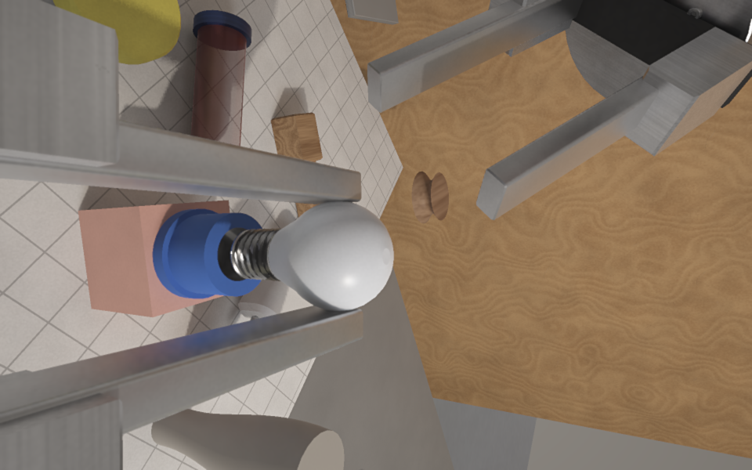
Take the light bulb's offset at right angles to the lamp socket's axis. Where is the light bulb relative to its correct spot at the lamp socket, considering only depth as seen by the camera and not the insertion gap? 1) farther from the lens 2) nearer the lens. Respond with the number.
1

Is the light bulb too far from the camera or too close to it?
Too far from the camera, by 0.9 mm.

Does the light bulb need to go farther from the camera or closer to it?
Closer to the camera, by 0.9 mm.
